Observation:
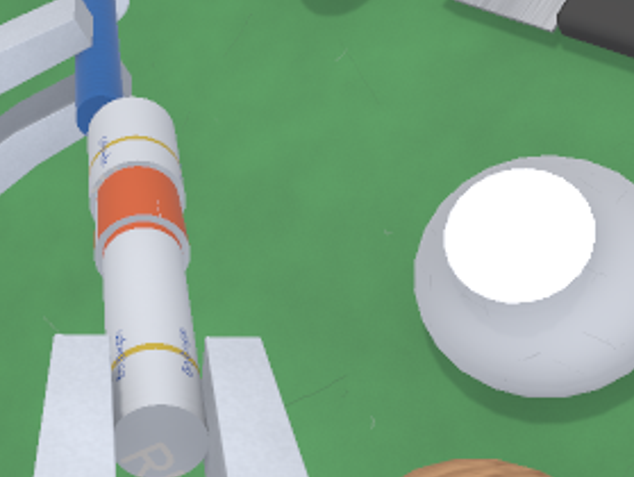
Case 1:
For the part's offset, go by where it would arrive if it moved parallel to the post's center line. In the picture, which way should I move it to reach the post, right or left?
left
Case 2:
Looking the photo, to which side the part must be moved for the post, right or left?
Left
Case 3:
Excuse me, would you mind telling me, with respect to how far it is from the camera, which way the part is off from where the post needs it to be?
Too near the camera
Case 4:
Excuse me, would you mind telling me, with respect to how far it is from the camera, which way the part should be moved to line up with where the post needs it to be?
Farther from the camera
